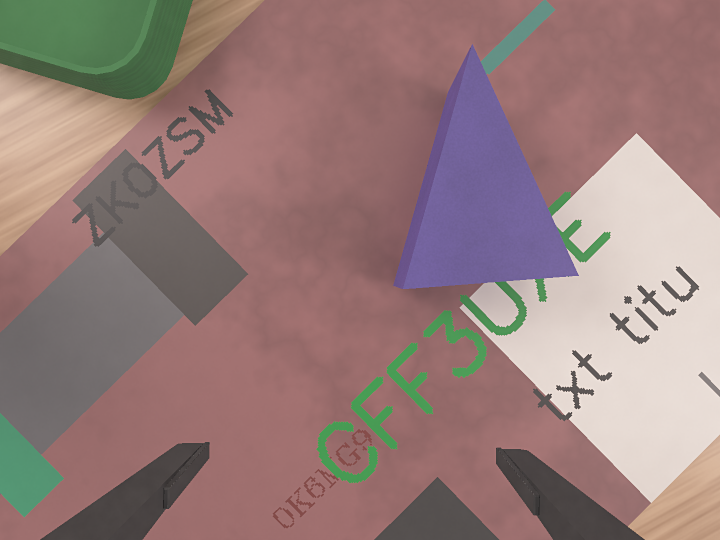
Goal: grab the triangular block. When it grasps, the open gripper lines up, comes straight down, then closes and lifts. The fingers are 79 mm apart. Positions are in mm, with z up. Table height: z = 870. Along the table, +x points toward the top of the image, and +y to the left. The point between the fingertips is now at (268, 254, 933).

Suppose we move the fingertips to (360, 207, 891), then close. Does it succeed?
Yes.

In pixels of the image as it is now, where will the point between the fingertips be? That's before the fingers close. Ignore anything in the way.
(475, 165)

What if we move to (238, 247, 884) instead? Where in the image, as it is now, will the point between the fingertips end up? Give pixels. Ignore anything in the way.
(372, 470)

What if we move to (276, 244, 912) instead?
(384, 397)

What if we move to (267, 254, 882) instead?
(354, 397)

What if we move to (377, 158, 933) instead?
(696, 61)

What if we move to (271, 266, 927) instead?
(313, 431)
